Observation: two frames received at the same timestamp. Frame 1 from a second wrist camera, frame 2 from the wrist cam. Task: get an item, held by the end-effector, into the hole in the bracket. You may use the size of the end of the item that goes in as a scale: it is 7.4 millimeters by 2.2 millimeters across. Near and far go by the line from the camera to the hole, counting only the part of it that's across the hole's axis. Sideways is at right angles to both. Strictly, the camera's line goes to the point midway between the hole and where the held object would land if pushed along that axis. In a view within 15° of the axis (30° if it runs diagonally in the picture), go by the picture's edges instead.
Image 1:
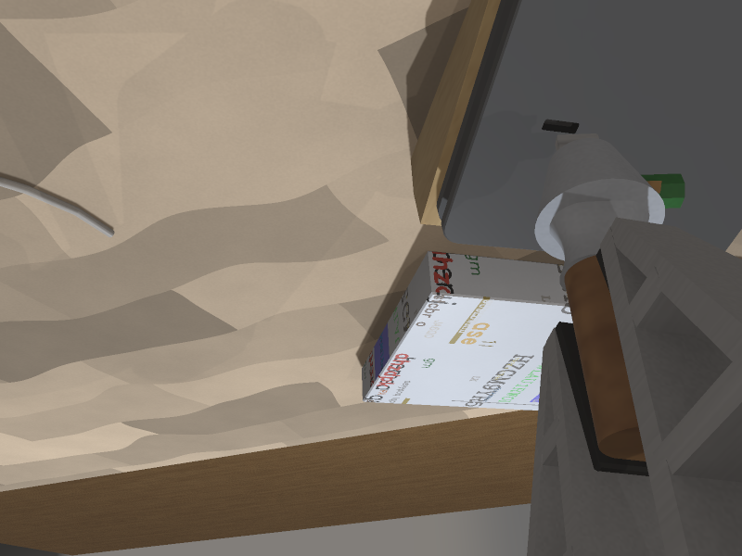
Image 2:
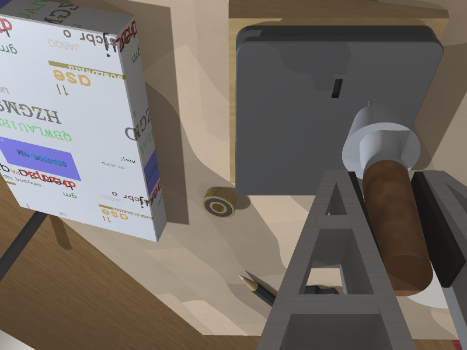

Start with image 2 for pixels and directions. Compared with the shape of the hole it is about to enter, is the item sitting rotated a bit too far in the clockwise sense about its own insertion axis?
No
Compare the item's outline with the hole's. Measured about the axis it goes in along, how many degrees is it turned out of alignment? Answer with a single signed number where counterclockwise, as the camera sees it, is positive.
+15 degrees
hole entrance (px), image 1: (560, 126)
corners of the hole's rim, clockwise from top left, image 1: (545, 118), (580, 123), (575, 134), (541, 129)
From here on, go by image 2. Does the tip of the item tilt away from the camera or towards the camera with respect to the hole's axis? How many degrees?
8° away
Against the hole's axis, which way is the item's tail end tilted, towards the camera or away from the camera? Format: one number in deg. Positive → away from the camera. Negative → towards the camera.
-8
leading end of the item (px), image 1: (576, 138)
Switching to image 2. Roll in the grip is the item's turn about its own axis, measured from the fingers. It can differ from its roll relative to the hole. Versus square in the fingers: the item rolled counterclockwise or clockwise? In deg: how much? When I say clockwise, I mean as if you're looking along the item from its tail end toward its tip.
15° counterclockwise
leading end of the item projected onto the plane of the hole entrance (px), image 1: (550, 94)
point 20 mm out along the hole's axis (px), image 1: (592, 183)
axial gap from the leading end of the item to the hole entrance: 16.5 mm
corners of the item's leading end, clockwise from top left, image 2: (367, 98), (375, 97), (376, 117), (368, 118)
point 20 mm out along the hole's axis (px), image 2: (348, 128)
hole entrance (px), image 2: (337, 88)
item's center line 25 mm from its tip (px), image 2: (382, 162)
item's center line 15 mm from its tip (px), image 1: (591, 196)
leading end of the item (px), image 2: (371, 108)
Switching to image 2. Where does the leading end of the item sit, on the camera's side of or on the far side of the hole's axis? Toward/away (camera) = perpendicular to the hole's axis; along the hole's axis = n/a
camera's side
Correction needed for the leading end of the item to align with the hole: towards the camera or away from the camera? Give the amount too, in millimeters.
1.6 mm away
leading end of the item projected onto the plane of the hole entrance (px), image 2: (360, 76)
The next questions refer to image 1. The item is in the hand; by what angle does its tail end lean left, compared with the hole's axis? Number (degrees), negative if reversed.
9
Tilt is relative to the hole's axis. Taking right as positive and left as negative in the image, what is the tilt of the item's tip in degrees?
9°
